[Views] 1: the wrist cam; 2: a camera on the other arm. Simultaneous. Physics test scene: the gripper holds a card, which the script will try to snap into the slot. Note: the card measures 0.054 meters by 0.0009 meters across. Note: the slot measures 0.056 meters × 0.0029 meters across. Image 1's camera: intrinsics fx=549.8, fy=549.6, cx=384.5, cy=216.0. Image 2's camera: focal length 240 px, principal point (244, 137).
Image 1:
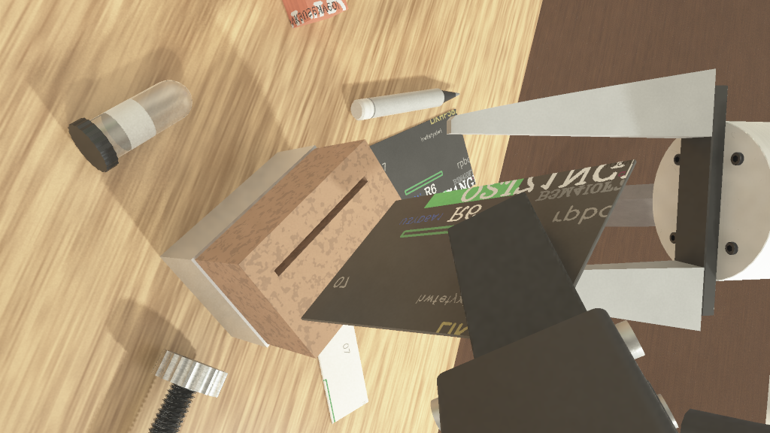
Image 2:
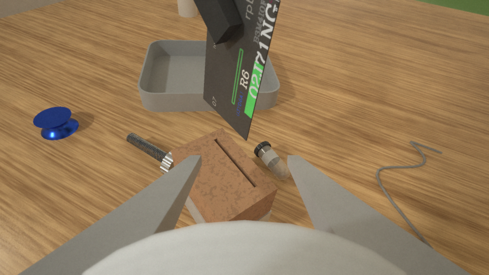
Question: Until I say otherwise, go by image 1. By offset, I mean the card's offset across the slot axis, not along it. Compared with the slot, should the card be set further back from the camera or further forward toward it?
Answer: Further back
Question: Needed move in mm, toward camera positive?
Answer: -12.3 mm
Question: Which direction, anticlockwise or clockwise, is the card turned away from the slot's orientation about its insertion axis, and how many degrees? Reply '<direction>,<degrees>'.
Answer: anticlockwise,2
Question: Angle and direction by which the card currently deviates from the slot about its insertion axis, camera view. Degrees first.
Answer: 2° counterclockwise
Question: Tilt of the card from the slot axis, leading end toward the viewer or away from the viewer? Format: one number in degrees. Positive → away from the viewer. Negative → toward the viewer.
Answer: 3
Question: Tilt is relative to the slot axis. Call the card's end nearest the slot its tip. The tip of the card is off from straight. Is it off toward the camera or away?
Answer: away
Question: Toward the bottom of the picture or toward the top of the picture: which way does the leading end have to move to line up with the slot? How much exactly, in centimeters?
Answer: Up, 1.14 cm
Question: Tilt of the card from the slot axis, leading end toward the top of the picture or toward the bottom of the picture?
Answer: Down
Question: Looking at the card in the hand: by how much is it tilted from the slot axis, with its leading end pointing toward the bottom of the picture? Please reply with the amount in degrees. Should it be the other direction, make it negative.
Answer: 4
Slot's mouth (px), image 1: (324, 222)
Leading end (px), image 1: (352, 255)
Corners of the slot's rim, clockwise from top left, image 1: (364, 175), (367, 181), (278, 276), (274, 270)
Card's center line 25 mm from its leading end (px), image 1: (402, 252)
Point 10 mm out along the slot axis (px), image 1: (340, 222)
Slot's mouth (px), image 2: (234, 161)
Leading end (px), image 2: (223, 118)
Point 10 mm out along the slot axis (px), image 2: (234, 153)
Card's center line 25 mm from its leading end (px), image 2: (227, 89)
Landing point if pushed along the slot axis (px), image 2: (222, 147)
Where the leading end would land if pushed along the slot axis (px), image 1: (296, 252)
